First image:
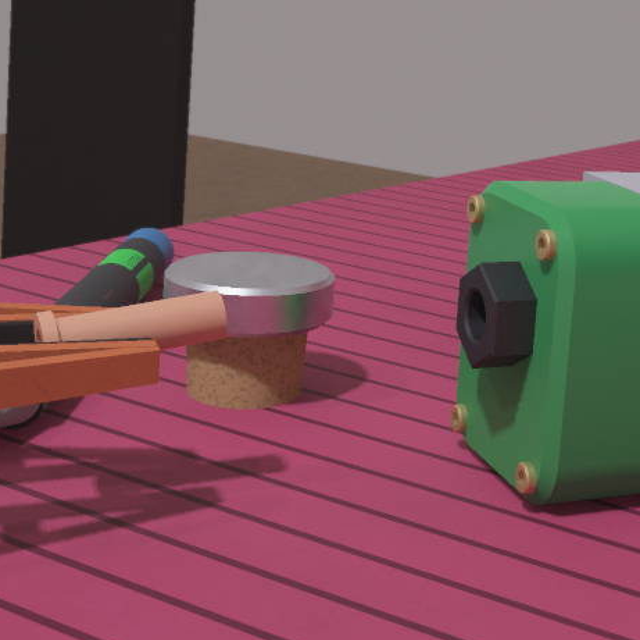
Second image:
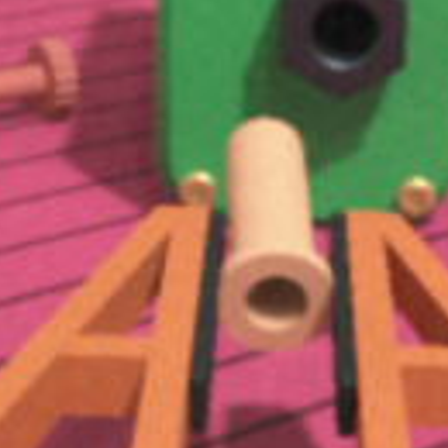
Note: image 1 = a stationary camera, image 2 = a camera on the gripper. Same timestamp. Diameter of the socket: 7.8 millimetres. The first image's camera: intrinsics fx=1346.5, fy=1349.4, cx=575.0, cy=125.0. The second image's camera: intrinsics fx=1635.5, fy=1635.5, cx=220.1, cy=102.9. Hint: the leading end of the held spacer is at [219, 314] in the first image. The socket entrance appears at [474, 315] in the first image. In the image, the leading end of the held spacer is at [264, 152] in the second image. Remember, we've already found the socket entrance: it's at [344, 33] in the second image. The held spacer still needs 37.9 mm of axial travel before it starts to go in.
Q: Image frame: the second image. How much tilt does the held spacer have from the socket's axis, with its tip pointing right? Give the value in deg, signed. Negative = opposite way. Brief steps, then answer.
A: Tip at [264, 152]
20 mm back along its center line: [273, 266]
If it were straight, that would be at [259, 238]
The difference has a component of 12.3 px right
At about 11.75 px/mm, that's 12.3 / 11.75 = 1.0 mm
Its back end leans asin(1.0 / 20) = 3° that way, so its tip points left
=> -3
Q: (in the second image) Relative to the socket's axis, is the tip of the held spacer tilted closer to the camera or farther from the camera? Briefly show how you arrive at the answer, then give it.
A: Tip at [264, 152]
20 mm back along its center line: [273, 266]
If it were straight, that would be at [259, 238]
The difference has a component of 29.2 px farther from the camera
At about 10.72 px/mm, that's 29.2 / 10.72 = 2.7 mm
Its back end leans asin(2.7 / 20) = 8° that way, so its tip points closer to the camera
=> closer
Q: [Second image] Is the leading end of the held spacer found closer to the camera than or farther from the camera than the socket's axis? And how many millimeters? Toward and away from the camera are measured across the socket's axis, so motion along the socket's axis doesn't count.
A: 0.2 mm farther
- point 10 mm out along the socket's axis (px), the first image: [414, 318]
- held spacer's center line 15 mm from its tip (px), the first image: [117, 333]
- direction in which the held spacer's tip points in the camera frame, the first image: [0.86, -0.12, 0.49]
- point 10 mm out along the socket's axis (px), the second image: [346, 59]
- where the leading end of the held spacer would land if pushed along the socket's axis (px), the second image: [270, 36]
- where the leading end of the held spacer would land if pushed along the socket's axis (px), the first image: [453, 305]
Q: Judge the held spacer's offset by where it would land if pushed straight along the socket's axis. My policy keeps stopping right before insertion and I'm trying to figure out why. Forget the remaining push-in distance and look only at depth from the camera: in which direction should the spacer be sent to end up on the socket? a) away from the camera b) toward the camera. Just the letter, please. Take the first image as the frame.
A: b
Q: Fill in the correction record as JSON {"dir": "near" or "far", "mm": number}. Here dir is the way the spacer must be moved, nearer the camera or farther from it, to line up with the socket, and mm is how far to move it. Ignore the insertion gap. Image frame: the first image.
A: {"dir": "near", "mm": 8.5}
